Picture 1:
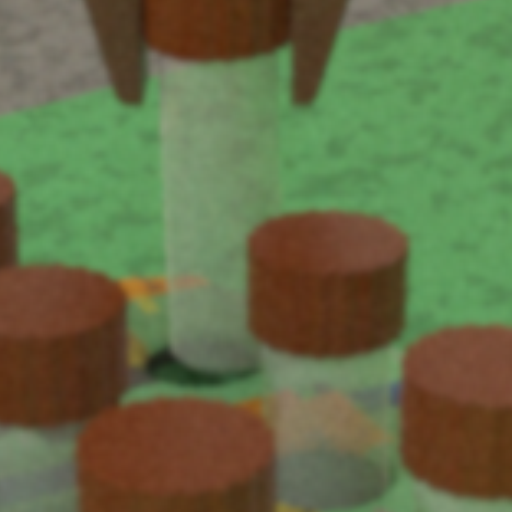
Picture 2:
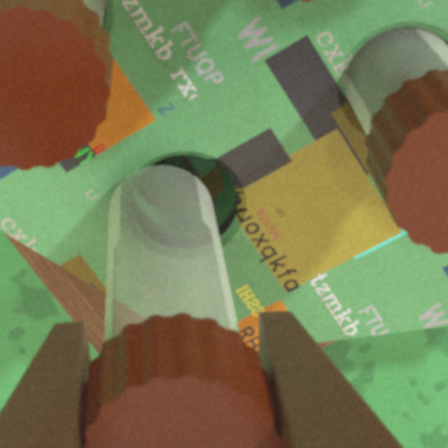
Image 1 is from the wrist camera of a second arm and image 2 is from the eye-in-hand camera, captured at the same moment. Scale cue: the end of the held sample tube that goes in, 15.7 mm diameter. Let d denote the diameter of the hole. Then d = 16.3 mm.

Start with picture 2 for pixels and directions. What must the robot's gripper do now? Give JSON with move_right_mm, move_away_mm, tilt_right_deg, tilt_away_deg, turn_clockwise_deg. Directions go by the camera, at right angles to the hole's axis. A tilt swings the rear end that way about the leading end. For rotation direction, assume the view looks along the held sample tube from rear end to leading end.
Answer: {"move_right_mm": 3.7, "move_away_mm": 0.3, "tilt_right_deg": -1, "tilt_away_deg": 3, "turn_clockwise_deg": 0}

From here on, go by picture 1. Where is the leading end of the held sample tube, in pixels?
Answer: [227, 348]

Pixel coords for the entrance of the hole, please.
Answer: [201, 357]

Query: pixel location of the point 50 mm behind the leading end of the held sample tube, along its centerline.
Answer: [218, 8]

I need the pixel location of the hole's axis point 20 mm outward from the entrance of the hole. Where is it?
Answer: [199, 226]

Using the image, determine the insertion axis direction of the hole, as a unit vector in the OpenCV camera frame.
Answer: [-0.10, 0.89, 0.44]

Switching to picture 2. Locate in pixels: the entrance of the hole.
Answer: [184, 206]

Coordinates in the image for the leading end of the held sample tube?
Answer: [160, 210]

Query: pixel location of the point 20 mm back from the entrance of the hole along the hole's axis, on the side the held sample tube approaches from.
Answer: [190, 274]

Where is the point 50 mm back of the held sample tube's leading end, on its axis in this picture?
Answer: [178, 415]

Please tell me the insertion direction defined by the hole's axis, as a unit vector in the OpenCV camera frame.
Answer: [0.07, -0.39, 0.92]

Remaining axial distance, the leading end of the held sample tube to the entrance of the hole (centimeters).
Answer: 0.16 cm

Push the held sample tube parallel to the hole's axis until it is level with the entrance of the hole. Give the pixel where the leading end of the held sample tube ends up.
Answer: [160, 205]

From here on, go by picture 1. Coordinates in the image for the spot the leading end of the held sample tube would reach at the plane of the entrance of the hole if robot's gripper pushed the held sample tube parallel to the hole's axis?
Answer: [227, 358]
